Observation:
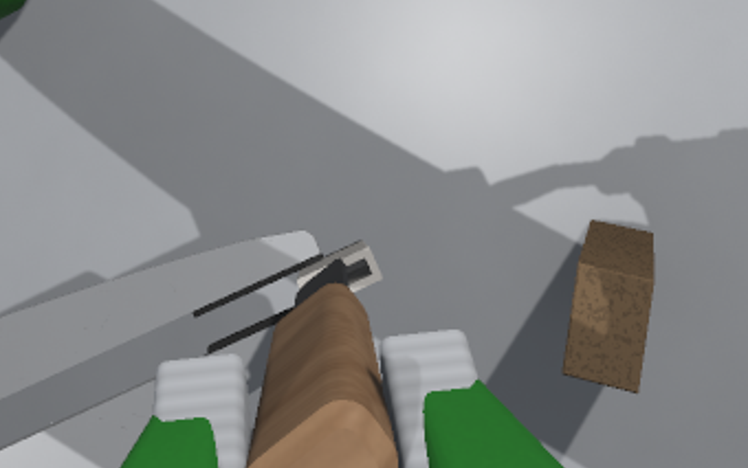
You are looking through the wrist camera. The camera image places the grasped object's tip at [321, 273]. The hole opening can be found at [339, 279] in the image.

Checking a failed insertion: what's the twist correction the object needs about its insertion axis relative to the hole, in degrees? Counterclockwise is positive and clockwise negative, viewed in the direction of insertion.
-14°

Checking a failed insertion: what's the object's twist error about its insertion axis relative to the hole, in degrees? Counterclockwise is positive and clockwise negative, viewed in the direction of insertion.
14°

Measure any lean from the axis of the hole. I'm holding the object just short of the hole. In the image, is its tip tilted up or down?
Up

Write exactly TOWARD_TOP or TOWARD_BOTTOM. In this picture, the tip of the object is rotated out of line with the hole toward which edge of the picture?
TOWARD_TOP

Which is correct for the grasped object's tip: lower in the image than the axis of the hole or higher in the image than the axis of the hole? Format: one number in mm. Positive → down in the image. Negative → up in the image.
-1.2

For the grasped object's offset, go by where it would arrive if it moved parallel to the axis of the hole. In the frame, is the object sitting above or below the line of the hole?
Above

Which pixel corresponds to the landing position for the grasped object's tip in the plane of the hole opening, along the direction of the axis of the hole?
[320, 273]

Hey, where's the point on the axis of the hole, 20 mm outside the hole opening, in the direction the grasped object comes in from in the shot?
[341, 286]

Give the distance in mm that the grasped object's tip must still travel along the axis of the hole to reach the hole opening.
Unclear when looking along the axis: probably 0 to 22 mm. A look from the side would help.

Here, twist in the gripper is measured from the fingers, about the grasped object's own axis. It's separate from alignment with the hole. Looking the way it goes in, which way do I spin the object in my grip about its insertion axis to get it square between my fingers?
Clockwise

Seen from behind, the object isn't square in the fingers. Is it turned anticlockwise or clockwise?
anticlockwise

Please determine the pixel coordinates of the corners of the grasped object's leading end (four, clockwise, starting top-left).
[304, 283], [334, 259], [337, 263], [307, 287]
